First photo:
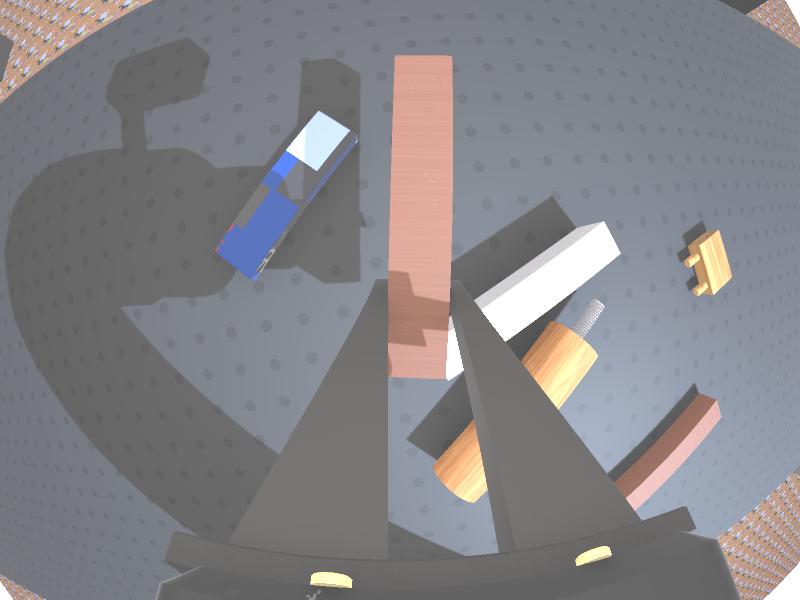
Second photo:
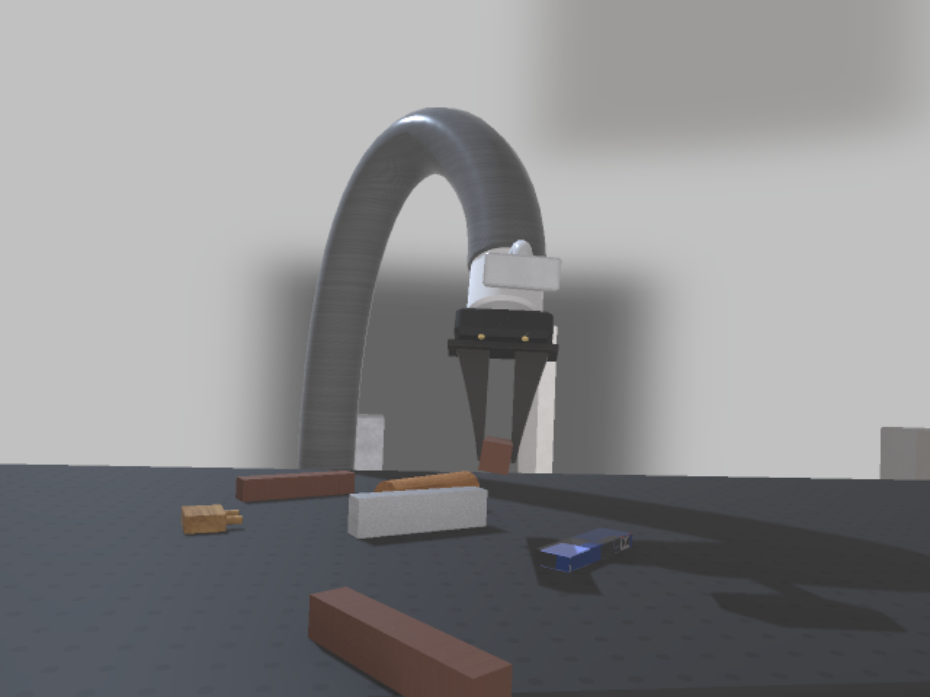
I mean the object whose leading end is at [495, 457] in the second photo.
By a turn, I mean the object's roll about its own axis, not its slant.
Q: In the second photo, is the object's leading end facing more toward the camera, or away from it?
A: Toward
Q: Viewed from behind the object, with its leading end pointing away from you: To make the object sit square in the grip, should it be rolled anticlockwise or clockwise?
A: Clockwise
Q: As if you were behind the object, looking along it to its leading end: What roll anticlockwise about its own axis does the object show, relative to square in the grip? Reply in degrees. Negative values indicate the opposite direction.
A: +7
